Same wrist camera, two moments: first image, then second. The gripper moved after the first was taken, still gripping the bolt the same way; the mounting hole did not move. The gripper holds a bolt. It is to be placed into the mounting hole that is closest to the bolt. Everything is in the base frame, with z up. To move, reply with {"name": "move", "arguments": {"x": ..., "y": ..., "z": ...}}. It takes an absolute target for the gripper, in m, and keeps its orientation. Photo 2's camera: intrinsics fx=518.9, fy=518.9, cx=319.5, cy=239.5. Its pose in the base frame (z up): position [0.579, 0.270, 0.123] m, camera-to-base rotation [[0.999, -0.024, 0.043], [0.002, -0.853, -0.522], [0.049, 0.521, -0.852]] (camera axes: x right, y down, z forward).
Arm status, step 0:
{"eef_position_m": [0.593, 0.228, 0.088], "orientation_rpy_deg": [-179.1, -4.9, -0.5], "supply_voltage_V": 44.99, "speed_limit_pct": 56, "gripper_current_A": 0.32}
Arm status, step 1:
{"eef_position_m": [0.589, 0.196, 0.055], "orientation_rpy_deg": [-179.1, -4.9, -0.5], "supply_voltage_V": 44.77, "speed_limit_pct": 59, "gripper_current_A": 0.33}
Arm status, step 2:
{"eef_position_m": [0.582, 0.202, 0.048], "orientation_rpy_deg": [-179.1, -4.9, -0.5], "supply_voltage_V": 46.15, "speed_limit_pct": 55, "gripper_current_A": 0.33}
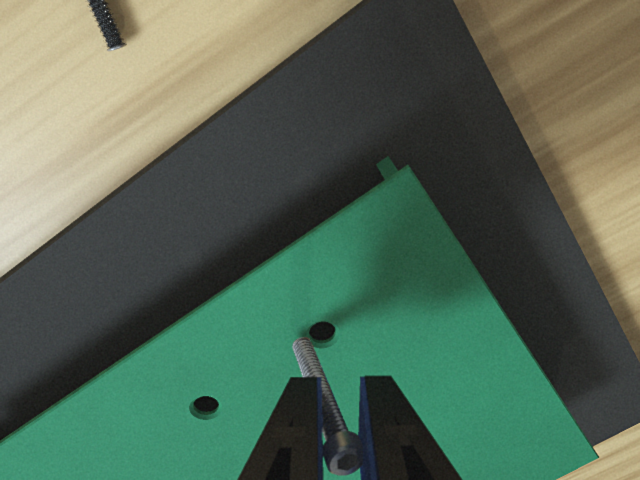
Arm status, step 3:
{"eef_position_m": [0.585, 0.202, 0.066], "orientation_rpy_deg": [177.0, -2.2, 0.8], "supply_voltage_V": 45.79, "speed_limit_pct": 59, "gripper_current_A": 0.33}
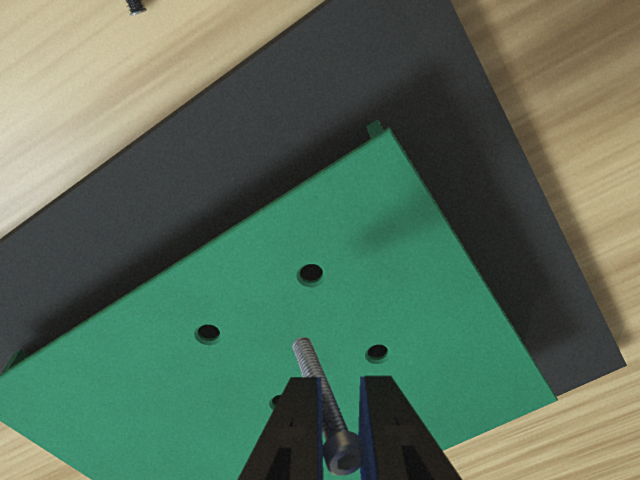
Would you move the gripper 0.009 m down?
{"name": "move", "arguments": {"x": 0.585, "y": 0.202, "z": 0.057}}
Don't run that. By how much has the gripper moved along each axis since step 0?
[-0.008, -0.026, -0.022]
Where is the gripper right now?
[0.585, 0.202, 0.066]
